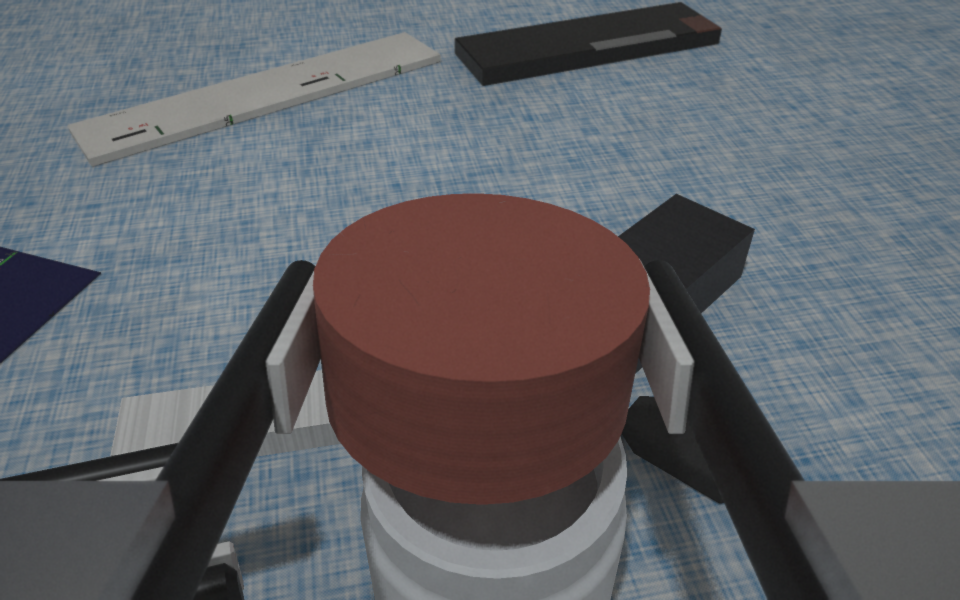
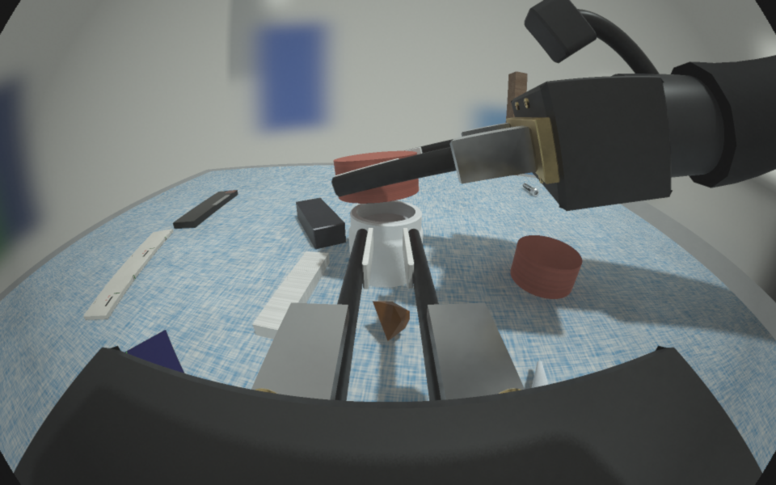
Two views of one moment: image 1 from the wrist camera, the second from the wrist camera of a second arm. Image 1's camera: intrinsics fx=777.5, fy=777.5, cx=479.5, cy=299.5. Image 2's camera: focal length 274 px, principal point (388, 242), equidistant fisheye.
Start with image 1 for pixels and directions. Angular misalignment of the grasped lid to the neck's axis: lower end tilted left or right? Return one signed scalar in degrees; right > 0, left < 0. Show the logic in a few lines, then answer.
Lower end at (477, 387)
20 mm back along its center line: (481, 288)
If it were straight, that would be at (476, 297)
The difference has a component of 4.4 px right
At about 6.63 px/mm, that's 4.4 / 6.63 = 0.7 mm
Its rear end leans asin(0.7 / 20) = 2° that way, so its lower end points left
Final answer: -2
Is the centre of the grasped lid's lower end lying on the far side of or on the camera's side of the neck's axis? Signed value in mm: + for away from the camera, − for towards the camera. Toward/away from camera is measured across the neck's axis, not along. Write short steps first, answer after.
Image 1: lower end at (477, 387), neck at (494, 452)
Image 2: lower end at (378, 192), neck at (386, 210)
Let g be the gap along the axis, d the offset away from image 1's camera, and s the offset to the right in image 1
s ≈ -3.0 mm
In image 1 it looks 10.6 mm out along the axis: 0.61 g + 0.79 d + 0.01 s = 10.6
In image 2 it looks 11.1 mm out along the axis: 0.94 g + 0.11 d + 0.33 s = 11.1
Solving: g = 12.4 mm, d = 3.9 mm
Final answer: 3.9
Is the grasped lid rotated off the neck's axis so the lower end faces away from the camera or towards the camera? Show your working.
If it were straight, the grasped lid would be seen about 42° from end-on
It's seen about 48° from end-on
Its rear end leans 48 - 42 = 6° away from the camera, so its lower end points towards the camera
Final answer: Towards
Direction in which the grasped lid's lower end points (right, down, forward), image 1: [-0.03, 0.82, 0.58]
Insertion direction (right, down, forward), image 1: [0.00, 0.75, 0.66]
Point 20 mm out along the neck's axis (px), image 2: (386, 180)
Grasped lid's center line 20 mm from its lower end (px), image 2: (375, 160)
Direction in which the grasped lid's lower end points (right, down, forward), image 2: [0.08, 0.92, 0.39]
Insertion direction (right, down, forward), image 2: [-0.01, 0.89, 0.46]
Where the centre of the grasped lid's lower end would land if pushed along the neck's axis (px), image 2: (378, 211)
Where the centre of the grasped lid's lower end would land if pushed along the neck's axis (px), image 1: (477, 434)
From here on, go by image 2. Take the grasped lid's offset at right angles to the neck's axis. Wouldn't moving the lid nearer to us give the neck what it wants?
No
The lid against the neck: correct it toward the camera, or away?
away
